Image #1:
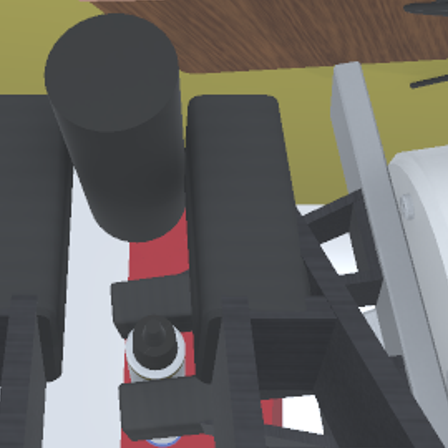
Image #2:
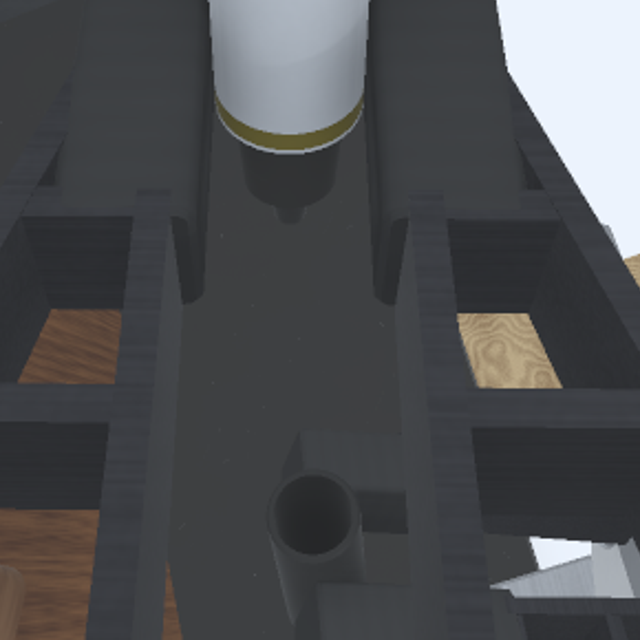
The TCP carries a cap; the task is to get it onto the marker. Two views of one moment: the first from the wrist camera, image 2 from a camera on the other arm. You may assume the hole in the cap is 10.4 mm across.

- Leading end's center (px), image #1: (137, 196)
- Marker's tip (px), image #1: (153, 326)
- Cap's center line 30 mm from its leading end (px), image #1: (113, 80)
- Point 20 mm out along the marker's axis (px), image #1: (149, 291)
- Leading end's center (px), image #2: (312, 513)
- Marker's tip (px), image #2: (290, 212)
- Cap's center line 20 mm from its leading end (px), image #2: (322, 571)
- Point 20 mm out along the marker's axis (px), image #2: (290, 333)
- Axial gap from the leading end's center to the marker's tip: 62.8 mm
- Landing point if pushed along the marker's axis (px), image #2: (319, 208)
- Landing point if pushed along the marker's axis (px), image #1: (152, 340)
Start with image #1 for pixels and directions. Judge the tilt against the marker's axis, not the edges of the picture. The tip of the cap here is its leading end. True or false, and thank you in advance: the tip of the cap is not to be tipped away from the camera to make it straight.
True
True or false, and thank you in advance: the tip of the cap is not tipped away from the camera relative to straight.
False
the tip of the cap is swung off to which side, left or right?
right
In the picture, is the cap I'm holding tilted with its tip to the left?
No
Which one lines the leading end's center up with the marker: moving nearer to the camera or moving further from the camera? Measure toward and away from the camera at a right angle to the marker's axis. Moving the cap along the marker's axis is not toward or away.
Further
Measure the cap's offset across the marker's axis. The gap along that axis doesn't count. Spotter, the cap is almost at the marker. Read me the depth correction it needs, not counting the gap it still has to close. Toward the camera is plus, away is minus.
-2.7 mm
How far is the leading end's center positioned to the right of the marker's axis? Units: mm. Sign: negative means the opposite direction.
-0.4
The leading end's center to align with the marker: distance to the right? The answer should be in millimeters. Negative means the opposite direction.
0.4
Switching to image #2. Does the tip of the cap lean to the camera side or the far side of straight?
It leans to the camera side, by 2°.
